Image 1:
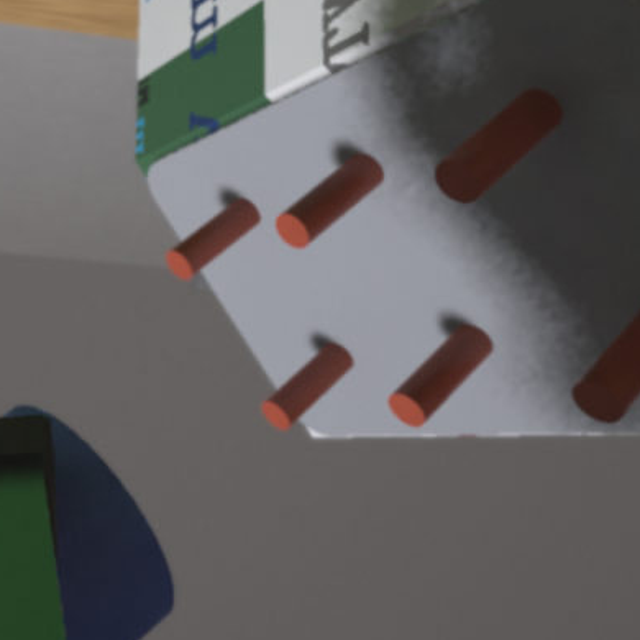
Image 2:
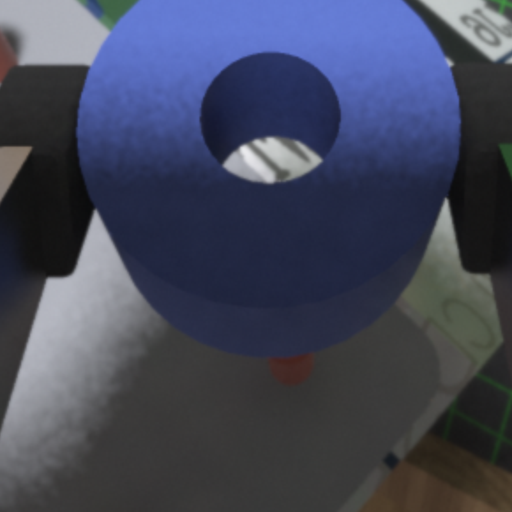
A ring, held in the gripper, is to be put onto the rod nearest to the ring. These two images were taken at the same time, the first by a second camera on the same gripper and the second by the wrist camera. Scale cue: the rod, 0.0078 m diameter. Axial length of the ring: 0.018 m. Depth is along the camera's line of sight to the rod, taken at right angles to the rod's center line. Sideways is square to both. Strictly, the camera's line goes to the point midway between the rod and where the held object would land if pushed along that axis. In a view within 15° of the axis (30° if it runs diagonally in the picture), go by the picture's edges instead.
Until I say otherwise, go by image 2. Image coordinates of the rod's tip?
[288, 339]

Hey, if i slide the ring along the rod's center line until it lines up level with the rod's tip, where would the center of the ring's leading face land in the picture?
[290, 340]

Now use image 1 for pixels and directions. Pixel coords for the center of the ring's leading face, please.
[87, 509]

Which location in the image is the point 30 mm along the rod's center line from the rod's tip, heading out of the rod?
[339, 286]

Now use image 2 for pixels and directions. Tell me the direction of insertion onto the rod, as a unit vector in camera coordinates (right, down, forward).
[-0.02, 0.45, 0.89]

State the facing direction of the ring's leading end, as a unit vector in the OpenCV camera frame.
[-0.03, 0.48, 0.88]

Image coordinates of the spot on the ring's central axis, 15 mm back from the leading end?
[271, 130]

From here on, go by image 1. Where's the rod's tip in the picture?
[457, 181]

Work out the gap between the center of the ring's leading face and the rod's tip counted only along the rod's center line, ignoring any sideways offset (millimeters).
79.7 mm

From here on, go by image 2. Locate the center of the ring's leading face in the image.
[273, 192]

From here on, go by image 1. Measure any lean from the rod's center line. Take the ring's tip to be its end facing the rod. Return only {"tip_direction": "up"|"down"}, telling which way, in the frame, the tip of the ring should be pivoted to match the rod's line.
{"tip_direction": "up"}

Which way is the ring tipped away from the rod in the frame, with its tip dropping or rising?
dropping

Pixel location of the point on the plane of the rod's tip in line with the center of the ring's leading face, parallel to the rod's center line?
[458, 180]

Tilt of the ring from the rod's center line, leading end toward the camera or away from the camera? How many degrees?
0 degrees
